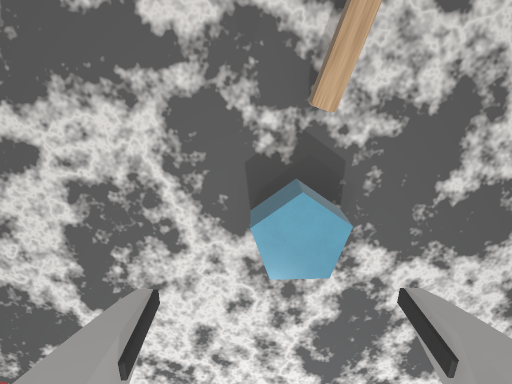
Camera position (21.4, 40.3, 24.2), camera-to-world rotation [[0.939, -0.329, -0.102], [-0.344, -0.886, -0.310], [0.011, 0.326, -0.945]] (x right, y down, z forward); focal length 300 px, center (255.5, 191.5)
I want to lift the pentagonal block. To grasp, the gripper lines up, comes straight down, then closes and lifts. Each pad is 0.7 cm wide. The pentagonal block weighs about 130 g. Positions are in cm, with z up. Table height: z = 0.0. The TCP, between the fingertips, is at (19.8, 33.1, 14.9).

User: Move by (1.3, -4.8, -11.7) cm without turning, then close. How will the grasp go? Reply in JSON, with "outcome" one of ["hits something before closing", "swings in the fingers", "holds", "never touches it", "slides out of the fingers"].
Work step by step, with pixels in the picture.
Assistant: Open fingertips: (244, 241) and (357, 241)
Their height above the table: 3.1 cm
Way in: clear.
The fingers overlap it by 0.4 cm from their tips.
Width at the pads: 7.0 cm
Once gripped, the pads press on it about 20° from head-on.
Weight: about 130 g
Center of mass: (297, 232), 0.1 cm horizontally from the middle of where it's gripped
The pads can hold that.
Answer: {"outcome": "holds"}
